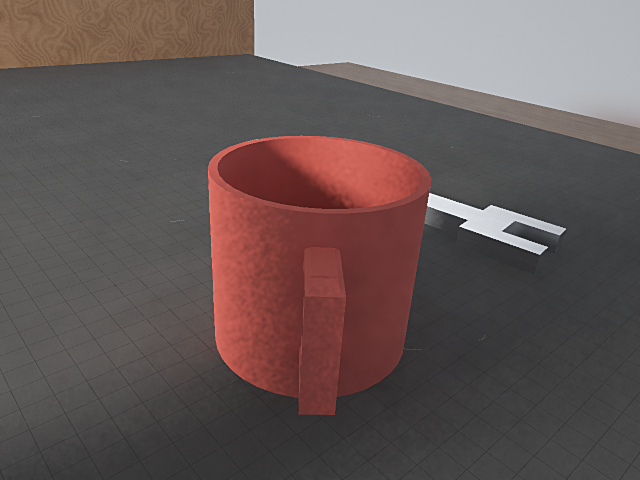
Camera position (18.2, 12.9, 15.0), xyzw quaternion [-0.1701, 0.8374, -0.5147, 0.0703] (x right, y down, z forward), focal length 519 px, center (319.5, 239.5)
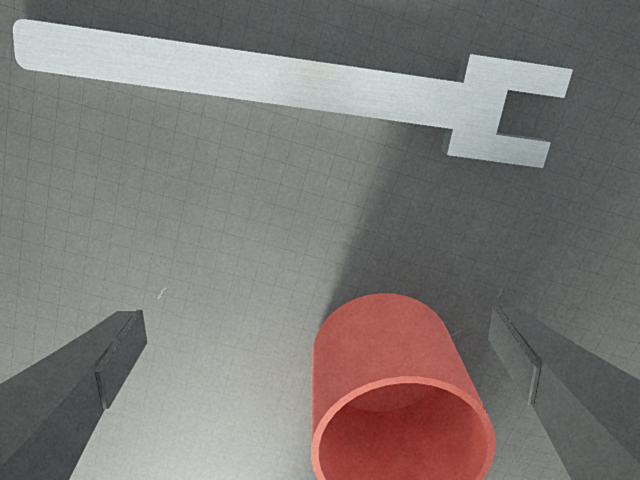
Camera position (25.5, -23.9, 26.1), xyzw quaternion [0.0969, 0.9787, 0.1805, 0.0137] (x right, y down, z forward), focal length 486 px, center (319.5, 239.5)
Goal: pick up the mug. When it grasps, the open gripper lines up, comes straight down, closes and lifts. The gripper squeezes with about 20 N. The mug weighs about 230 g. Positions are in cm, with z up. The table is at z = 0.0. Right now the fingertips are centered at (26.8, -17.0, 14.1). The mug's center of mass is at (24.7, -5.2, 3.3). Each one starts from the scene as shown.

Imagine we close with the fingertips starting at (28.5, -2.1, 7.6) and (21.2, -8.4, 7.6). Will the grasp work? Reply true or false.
true

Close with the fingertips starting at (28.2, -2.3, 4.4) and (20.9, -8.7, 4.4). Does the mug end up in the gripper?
Yes

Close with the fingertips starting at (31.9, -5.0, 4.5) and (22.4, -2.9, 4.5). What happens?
A finger hits the mug on the way in.

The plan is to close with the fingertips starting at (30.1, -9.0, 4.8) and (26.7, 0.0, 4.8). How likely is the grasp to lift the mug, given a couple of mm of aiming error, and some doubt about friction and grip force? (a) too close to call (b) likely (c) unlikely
c

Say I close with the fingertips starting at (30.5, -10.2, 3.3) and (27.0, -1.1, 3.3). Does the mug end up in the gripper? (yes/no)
no

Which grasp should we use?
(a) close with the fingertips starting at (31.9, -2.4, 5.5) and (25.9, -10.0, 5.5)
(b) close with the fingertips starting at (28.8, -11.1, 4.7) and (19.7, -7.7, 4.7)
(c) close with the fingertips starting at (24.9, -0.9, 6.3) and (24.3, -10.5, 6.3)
(c)

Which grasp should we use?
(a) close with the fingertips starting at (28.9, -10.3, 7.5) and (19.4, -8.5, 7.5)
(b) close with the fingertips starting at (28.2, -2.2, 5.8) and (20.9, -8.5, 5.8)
(b)
